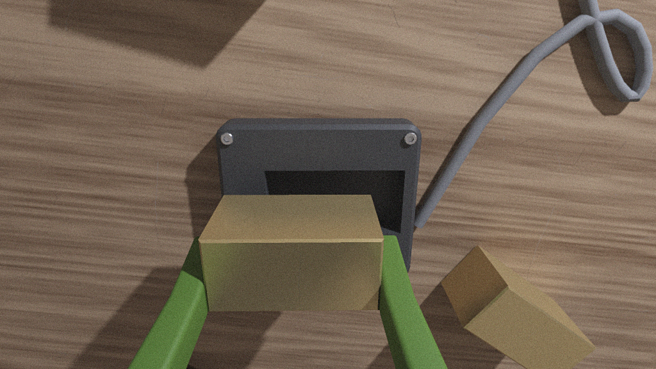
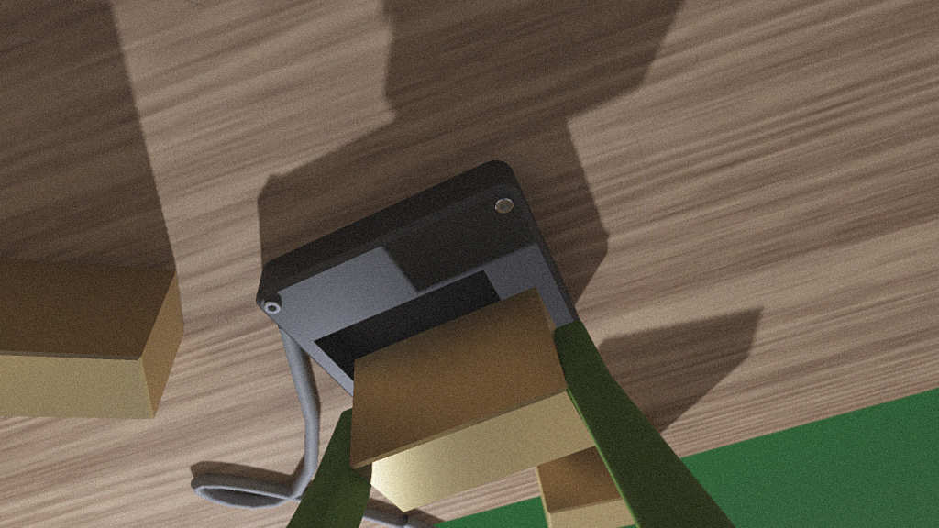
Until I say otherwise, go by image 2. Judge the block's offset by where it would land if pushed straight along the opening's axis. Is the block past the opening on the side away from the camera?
No
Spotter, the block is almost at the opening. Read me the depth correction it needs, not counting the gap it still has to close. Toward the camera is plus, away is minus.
-8 mm
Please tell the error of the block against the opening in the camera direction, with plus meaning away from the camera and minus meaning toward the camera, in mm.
-8 mm
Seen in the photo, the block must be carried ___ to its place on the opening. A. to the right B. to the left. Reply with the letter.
B
